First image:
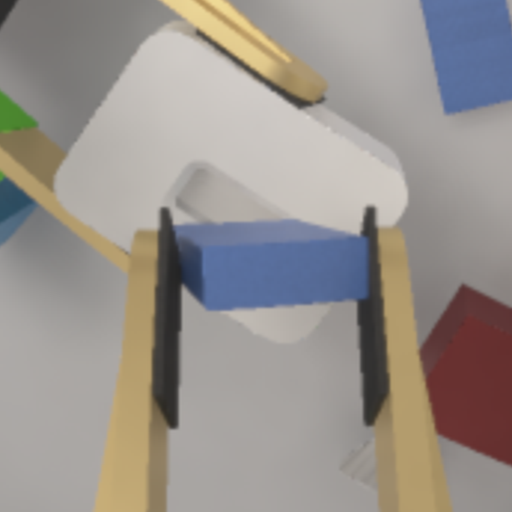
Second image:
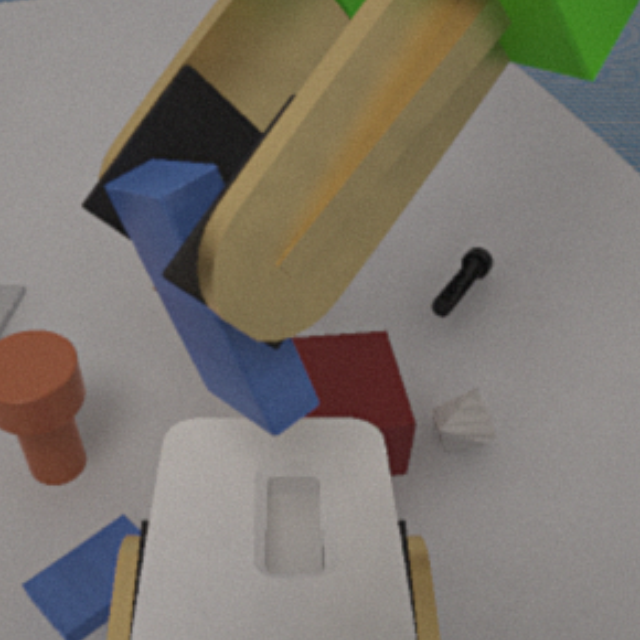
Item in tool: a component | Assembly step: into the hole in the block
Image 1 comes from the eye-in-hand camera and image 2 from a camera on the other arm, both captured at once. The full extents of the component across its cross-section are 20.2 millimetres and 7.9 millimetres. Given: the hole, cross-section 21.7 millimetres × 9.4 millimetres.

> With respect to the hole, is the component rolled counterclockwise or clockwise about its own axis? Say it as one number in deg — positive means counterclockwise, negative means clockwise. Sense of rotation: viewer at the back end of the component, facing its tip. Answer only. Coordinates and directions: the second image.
+35
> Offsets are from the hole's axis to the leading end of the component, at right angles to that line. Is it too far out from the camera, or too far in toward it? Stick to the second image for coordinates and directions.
Too far in toward the camera, 1 mm.
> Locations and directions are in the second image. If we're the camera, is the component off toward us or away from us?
toward us
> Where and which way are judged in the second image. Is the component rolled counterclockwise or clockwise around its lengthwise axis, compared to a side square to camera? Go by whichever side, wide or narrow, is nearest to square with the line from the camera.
Counterclockwise
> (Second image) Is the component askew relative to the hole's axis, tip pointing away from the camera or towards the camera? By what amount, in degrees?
Towards, 5°
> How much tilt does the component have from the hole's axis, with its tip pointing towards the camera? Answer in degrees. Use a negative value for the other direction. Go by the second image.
+5
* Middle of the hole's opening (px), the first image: (234, 220)
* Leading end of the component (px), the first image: (234, 247)
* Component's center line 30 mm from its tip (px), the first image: (279, 269)
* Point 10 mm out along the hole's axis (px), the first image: (229, 239)
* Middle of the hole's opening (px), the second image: (294, 515)
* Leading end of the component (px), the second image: (259, 396)
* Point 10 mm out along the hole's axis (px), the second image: (295, 474)
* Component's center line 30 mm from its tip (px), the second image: (170, 209)
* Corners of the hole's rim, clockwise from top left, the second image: (266, 468), (319, 468), (326, 566), (265, 567)
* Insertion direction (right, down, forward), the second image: [0.00, 0.87, 0.50]
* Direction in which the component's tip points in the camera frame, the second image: [0.36, 0.85, 0.39]
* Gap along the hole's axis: 27 mm
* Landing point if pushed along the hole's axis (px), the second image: (261, 518)
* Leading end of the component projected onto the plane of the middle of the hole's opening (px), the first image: (247, 195)
